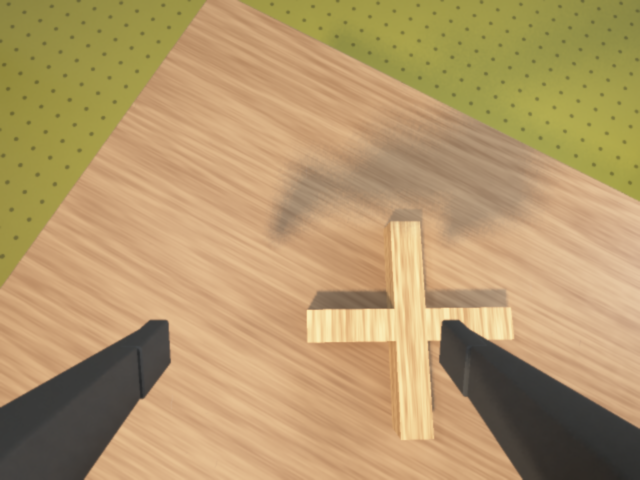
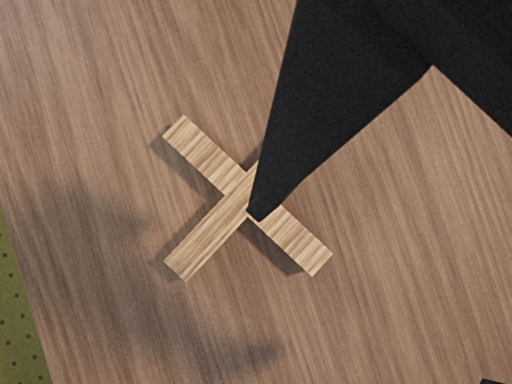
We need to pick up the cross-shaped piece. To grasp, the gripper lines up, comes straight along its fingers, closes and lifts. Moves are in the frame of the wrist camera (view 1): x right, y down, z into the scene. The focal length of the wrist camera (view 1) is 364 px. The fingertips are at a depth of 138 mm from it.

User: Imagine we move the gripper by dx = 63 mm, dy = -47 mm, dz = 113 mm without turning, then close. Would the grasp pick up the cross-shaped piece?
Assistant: Yes
